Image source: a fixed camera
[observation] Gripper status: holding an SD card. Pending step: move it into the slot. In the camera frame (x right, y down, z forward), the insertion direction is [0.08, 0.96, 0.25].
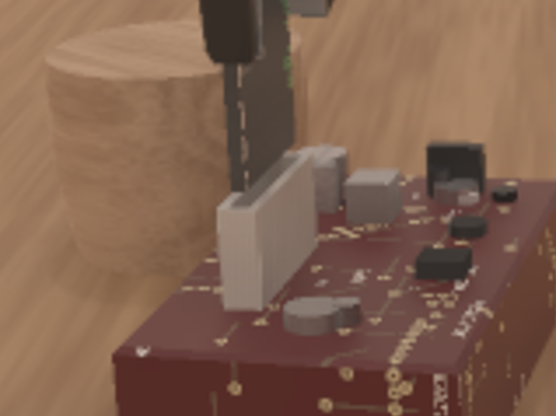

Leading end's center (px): [264, 167]
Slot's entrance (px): [265, 180]
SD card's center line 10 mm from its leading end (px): [260, 96]
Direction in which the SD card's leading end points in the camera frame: [0.08, 0.96, 0.26]
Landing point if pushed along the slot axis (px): [265, 180]
